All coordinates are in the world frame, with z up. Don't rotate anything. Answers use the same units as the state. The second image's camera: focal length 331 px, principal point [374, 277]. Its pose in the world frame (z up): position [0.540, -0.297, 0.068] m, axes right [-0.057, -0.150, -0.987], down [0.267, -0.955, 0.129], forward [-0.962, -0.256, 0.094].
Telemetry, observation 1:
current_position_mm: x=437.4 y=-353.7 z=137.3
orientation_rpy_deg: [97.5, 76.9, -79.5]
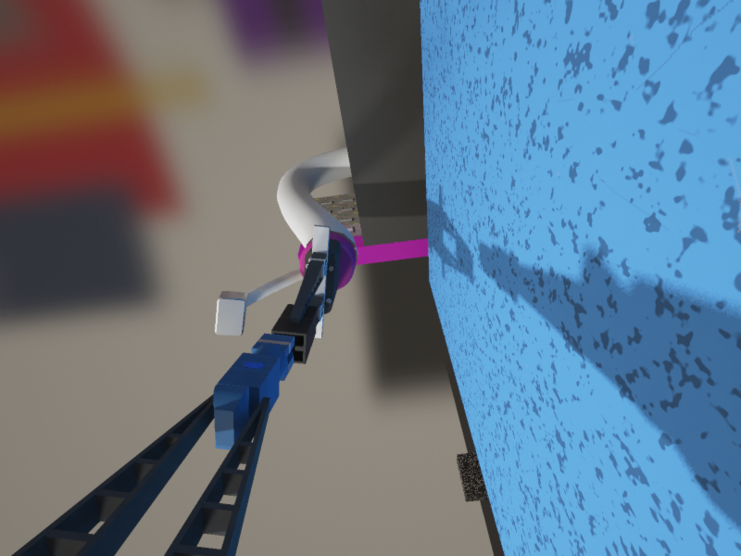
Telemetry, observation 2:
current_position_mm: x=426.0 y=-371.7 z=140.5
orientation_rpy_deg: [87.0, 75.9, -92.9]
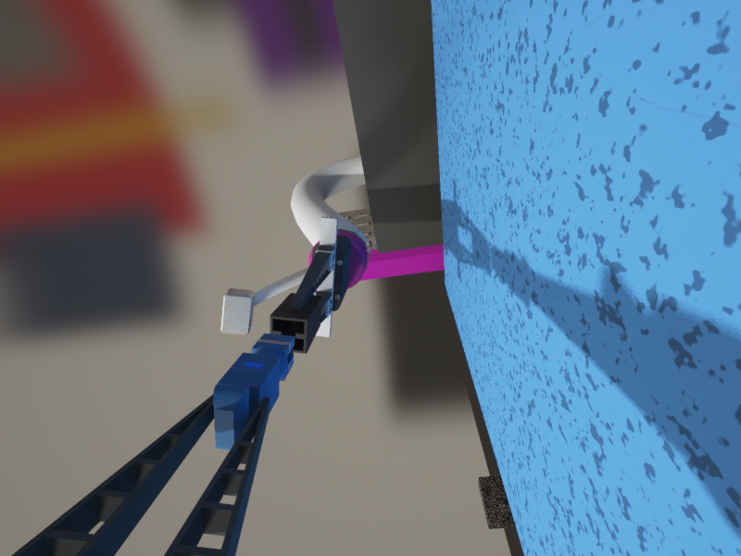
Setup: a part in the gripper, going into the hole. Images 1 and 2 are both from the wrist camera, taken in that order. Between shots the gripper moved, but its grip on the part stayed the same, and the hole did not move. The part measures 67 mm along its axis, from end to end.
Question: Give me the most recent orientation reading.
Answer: [87.0, 75.9, -92.9]

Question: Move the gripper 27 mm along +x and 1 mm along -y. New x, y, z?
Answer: x=453.0 y=-372.7 z=140.5

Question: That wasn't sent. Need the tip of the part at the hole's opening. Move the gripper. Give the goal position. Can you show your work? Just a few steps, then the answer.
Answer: Now at x=426.0 y=-371.7 z=140.5
Move by x=-11.5 y=-0.1 z=0.2
x: 426.0 - 11.5 = 414.5
y: -371.7 - 0.1 = -371.8
z: 140.5 + 0.2 = 140.7
=> x=414.5 y=-371.8 z=140.7
